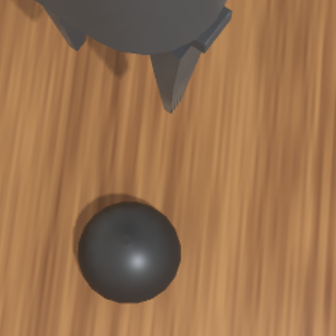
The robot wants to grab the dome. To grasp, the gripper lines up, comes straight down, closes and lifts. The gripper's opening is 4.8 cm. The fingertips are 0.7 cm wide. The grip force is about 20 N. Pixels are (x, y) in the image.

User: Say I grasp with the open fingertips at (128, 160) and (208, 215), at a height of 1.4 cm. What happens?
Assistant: The fingers miss it, and close on air.
